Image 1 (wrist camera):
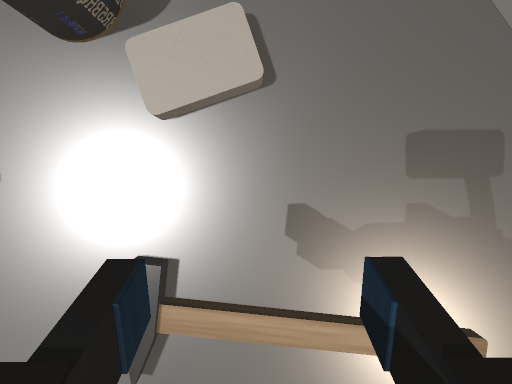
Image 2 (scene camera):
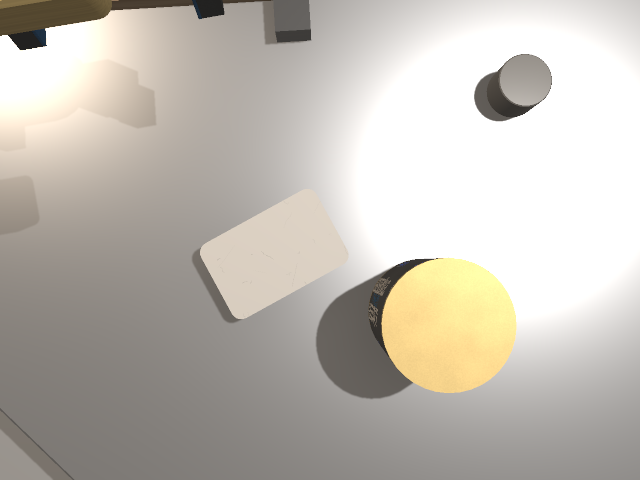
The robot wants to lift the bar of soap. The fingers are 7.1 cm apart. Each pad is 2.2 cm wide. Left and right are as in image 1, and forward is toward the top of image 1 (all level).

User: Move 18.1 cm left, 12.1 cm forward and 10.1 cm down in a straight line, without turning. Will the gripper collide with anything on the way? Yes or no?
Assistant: No
